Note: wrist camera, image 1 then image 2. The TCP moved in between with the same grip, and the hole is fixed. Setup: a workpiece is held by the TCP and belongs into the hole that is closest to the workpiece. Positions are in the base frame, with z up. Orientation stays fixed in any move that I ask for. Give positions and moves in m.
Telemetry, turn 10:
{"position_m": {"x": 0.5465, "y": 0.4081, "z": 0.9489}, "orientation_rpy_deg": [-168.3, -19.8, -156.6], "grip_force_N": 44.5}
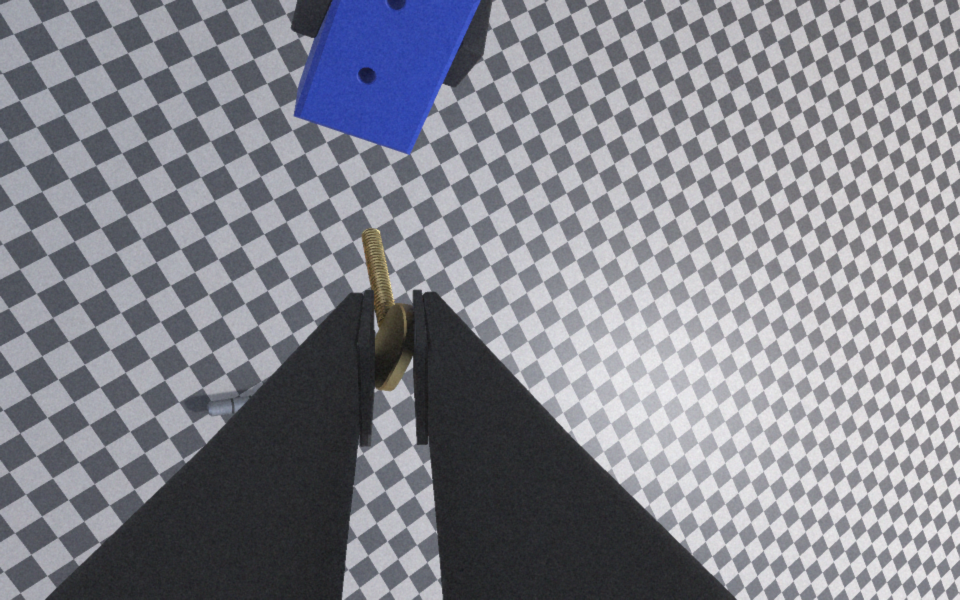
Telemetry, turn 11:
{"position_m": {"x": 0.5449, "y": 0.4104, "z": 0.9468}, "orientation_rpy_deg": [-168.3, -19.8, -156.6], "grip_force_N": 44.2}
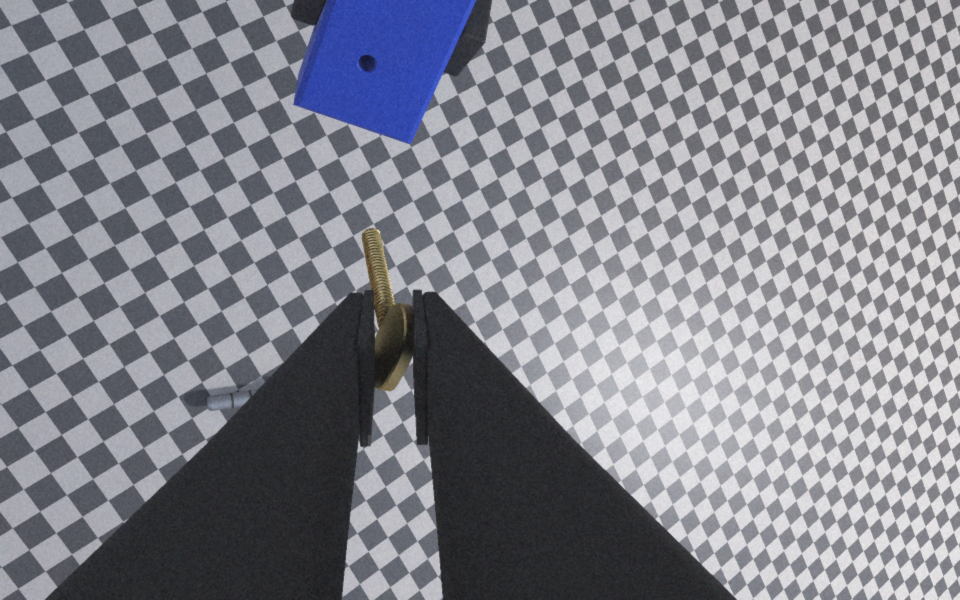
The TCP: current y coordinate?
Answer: 0.4104 m

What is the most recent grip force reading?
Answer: 44.2 N

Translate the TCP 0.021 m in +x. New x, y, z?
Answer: {"x": 0.5659, "y": 0.4104, "z": 0.9468}
